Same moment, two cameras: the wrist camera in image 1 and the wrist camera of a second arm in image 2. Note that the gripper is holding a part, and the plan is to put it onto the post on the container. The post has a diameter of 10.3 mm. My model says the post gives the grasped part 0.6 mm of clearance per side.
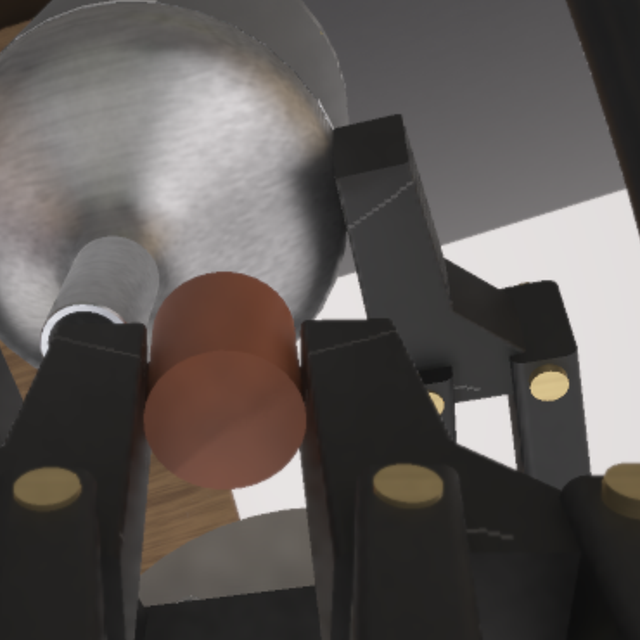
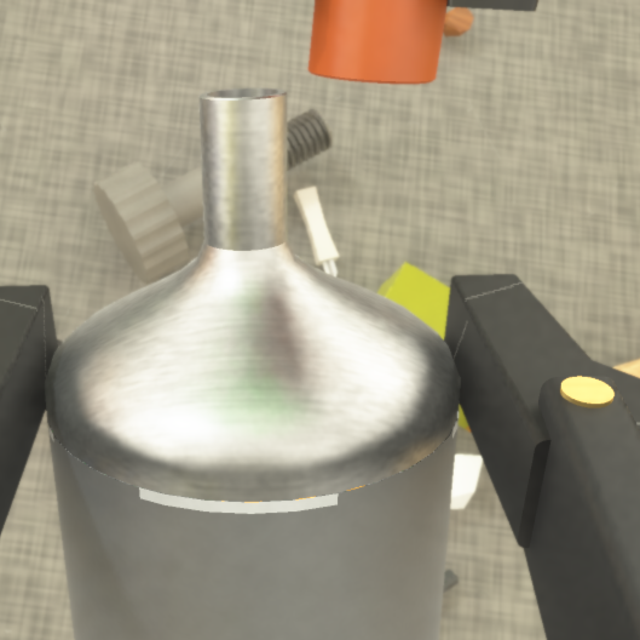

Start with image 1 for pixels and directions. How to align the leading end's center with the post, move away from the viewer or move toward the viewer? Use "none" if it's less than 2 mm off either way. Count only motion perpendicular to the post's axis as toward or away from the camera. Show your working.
Image 1: leading end at (223, 335), post at (87, 347)
Image 2: leading end at (370, 76), post at (242, 92)
Let g be the gap along the axis, d the offset away from image 1's camera, and s the offset to the right in image 1
s ≈ 12.9 mm
In image 1 it looks -6.1 mm out along the axis: 0.5 g + 0.86 d - 0.09 s = -6.1
In image 2 it looks 1.2 mm out along the axis: 0.99 g - 0.1 d - 0.06 s = 1.2
Solving: g = 1.3 mm, d = -6.5 mm
Final answer: away

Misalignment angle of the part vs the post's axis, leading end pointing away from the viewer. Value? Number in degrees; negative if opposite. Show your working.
If it were straight, the part would be seen about 28° from end-on
It's seen about 27° from end-on
Its back end leans 28 - 27 = 1° toward the viewer, so its leading end points away from the viewer
Final answer: +1

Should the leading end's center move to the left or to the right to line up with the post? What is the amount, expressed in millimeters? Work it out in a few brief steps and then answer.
Leading end at (223, 335), post at (87, 347)
Gap along the axis ≈ 1.4 mm
Pushed straight on, it lands at (224, 329)
Its miss has a component of 126.1 px to the right
Scale that way ≈ 9.75 px/mm
Offset = 126.1 / 9.75 = 12.9 mm
Final answer: left, 12.9 mm

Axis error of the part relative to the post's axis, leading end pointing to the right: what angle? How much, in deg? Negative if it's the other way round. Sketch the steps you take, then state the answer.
Leading end at (223, 335)
10 mm back along its center line: (224, 384)
If it were straight, that would be at (213, 385)
The difference has a component of 9.4 px to the right
At about 10.78 px/mm, that's 9.4 / 10.78 = 0.9 mm
Its back end leans asin(0.9 / 10) = 5° that way, so its leading end points to the left
Final answer: -5
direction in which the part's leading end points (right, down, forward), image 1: [0.06, -0.50, 0.87]
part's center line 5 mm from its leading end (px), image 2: (376, 29)
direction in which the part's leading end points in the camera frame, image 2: [-0.05, 0.92, 0.39]
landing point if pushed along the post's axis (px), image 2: (370, 88)
